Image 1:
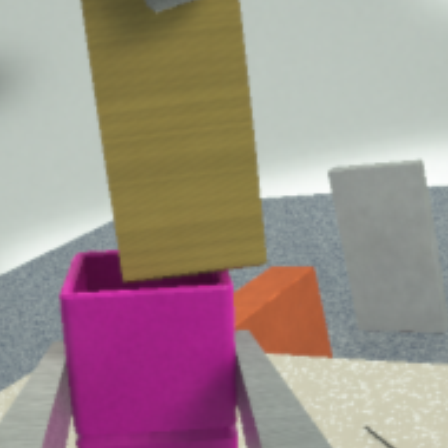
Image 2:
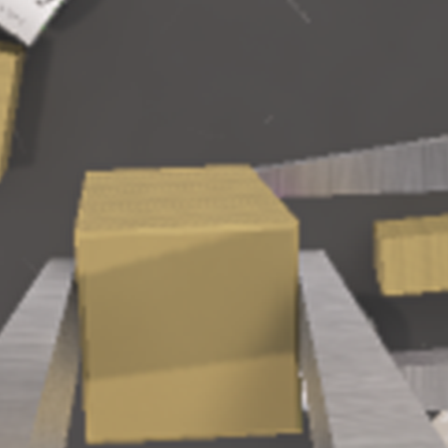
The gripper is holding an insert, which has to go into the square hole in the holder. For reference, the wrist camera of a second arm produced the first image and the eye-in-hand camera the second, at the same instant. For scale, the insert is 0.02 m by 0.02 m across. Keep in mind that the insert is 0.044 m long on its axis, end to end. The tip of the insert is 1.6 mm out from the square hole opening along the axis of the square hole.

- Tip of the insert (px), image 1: [192, 252]
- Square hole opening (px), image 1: [146, 267]
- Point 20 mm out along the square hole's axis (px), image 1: [137, 132]
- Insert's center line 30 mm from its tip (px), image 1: [166, 51]
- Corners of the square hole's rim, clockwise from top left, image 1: [83, 253], [210, 246], [220, 283], [70, 292]
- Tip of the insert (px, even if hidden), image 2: [170, 247]
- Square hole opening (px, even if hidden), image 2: [183, 300]
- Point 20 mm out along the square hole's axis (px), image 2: [179, 327]
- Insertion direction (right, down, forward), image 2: [-0.01, -0.03, 1.00]
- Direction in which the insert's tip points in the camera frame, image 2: [-0.08, -0.11, 0.99]
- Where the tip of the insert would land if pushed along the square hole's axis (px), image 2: [171, 246]
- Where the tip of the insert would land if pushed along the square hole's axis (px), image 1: [192, 262]
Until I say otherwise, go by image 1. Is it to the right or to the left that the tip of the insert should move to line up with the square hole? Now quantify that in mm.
Left, 6.9 mm
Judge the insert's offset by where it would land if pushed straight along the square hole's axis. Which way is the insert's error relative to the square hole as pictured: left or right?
Right
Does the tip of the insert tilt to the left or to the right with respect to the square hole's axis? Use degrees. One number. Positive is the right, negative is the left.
4
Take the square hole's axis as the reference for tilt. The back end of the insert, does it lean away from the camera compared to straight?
No
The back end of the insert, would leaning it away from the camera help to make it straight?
Yes
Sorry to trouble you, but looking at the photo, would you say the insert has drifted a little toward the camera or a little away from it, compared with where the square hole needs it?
away
